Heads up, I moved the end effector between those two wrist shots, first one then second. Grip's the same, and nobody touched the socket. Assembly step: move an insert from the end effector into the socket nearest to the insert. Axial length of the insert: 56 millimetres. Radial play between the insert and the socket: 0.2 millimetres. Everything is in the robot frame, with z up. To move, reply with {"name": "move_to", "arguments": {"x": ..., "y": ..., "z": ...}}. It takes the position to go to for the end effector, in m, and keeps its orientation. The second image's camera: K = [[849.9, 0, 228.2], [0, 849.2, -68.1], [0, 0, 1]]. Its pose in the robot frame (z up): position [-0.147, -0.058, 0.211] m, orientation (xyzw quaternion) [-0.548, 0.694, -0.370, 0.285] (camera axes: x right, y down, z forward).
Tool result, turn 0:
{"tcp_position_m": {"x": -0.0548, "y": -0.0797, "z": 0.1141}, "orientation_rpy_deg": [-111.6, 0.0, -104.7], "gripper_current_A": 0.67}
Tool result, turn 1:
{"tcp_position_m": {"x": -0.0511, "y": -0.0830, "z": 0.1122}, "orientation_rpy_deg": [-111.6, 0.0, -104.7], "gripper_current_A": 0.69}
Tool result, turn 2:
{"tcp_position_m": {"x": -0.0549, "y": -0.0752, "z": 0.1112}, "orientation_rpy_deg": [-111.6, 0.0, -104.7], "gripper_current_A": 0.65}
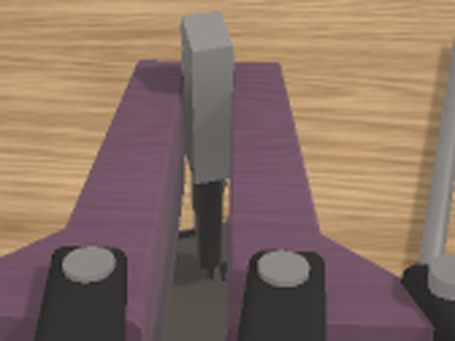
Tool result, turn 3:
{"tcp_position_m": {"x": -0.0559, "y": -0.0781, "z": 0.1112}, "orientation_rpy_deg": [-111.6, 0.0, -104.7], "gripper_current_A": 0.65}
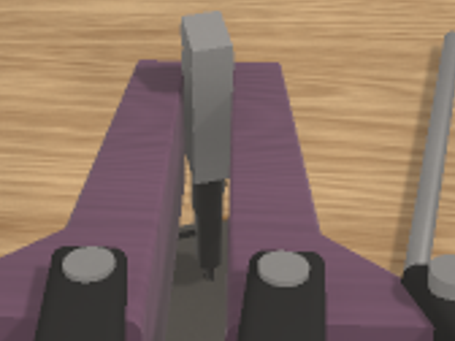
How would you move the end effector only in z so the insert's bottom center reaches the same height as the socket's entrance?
{"name": "move_to", "arguments": {"x": -0.0559, "y": -0.0781, "z": 0.1110}}
